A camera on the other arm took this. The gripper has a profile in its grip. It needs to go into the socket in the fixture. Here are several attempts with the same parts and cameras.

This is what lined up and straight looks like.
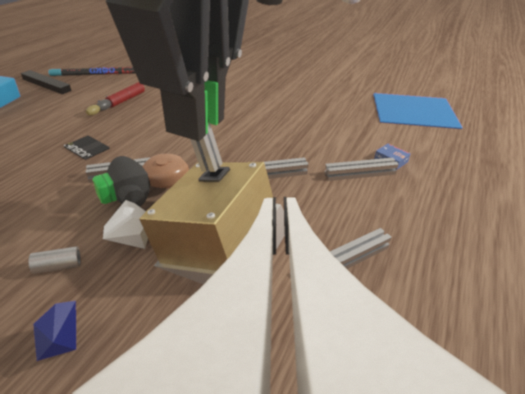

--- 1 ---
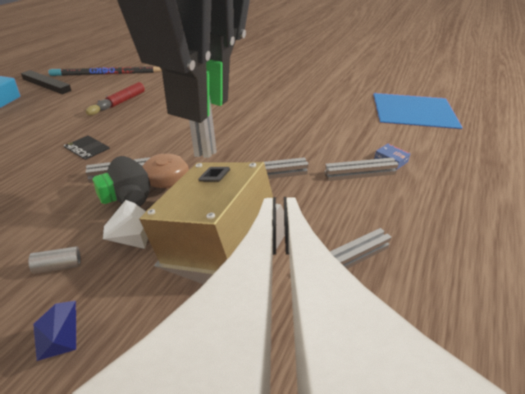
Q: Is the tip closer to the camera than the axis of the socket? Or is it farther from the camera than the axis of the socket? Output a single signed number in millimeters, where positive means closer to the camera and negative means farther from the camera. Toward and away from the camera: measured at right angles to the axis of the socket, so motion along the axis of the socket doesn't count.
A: -2
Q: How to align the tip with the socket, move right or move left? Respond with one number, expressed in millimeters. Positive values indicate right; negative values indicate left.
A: +1
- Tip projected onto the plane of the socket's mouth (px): (211, 172)

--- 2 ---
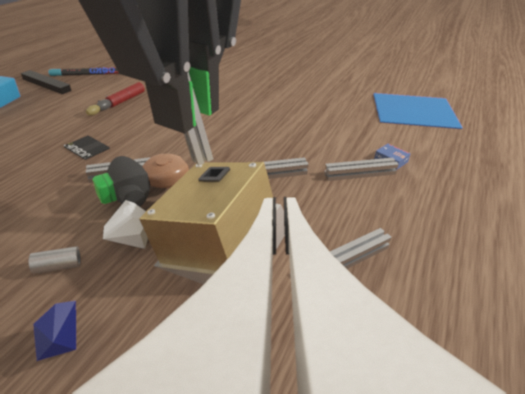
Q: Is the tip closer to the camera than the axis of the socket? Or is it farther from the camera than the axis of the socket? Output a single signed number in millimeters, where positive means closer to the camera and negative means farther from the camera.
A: 0
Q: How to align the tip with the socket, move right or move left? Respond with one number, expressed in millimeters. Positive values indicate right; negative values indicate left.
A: +4
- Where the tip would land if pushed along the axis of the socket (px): (207, 174)

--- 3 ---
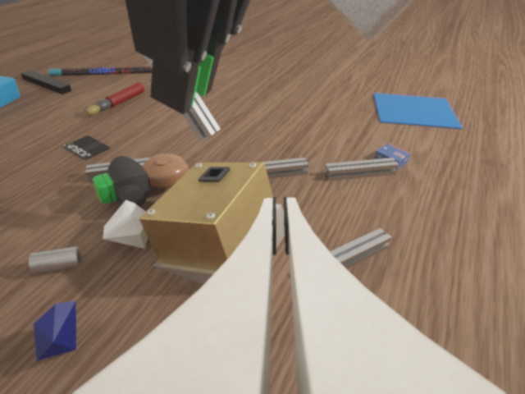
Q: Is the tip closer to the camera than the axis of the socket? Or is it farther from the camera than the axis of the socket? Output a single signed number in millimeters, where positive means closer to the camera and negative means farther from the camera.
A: +1
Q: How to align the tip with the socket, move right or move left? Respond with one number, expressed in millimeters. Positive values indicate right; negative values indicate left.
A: -5
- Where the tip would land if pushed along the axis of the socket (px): (221, 171)

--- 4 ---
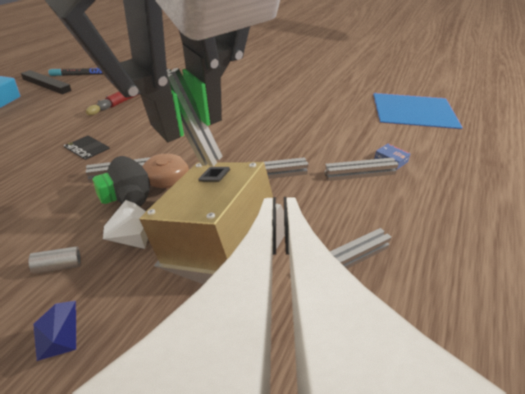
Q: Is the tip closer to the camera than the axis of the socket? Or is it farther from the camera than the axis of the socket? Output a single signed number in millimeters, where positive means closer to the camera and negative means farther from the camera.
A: +1
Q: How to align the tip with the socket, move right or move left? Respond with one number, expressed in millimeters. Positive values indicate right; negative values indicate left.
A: -1
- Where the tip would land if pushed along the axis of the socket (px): (215, 172)

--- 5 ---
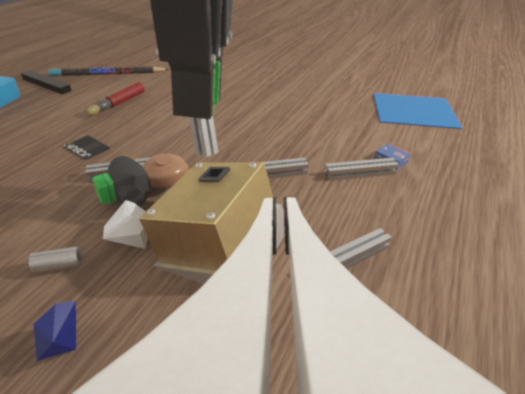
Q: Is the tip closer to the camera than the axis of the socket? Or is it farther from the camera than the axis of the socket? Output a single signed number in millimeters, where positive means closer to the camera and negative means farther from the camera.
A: -6
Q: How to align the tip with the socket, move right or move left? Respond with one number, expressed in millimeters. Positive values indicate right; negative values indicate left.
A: 0
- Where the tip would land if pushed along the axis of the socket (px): (212, 168)

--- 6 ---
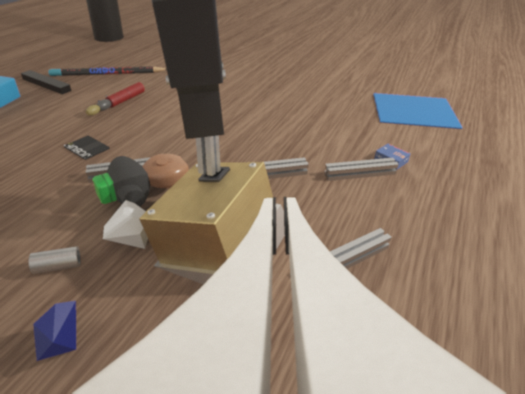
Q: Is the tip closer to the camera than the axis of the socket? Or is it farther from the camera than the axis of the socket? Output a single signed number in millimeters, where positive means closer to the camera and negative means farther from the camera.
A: +1
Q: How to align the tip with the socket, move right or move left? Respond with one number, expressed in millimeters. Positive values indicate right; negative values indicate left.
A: +2
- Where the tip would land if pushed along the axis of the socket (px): (210, 174)

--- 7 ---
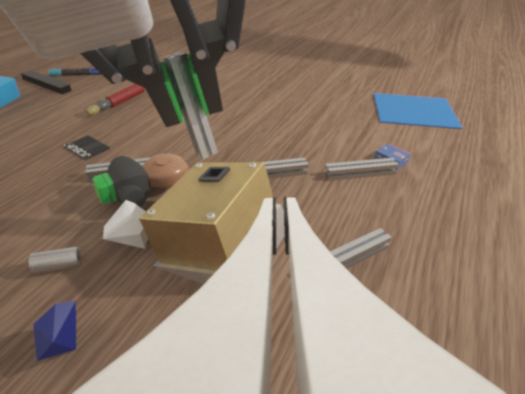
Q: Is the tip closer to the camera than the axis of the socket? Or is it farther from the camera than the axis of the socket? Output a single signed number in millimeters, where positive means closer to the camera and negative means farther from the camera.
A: +4
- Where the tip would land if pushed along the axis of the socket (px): (214, 175)
